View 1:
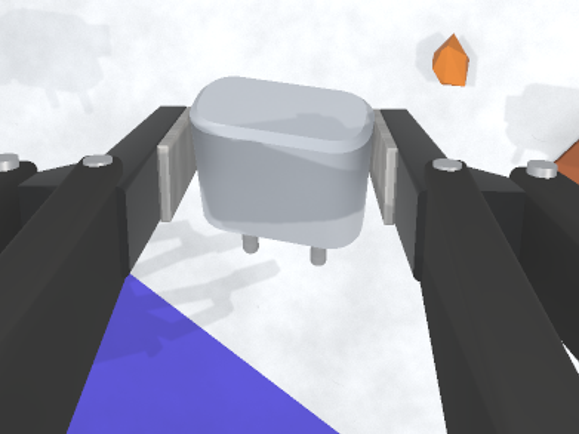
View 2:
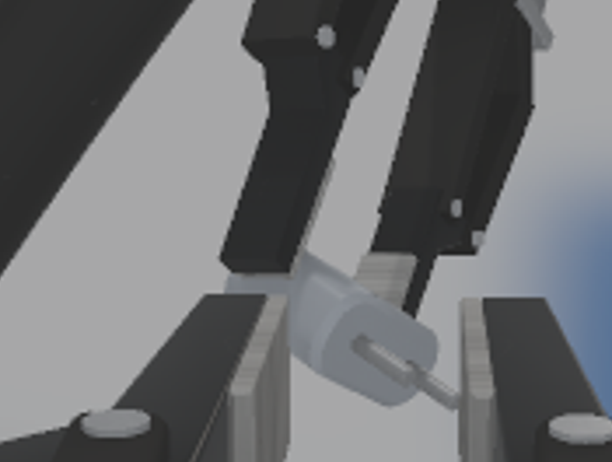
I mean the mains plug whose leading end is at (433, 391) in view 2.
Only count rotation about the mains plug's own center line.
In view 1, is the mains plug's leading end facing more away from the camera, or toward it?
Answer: Away
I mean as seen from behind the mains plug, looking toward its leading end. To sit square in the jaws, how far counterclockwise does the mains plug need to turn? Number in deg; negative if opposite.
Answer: 12
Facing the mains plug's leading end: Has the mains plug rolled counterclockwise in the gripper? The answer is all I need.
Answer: Yes
